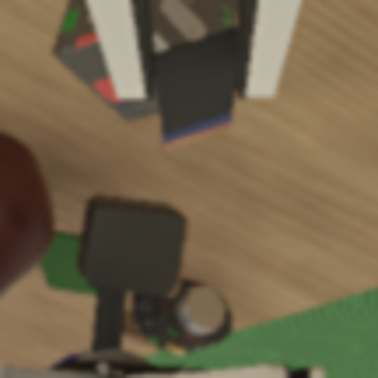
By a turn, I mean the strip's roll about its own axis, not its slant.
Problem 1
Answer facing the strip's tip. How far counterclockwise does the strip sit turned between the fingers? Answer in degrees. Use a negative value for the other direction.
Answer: -19
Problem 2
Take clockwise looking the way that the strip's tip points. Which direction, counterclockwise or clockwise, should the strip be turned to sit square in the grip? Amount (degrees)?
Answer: clockwise, 19°
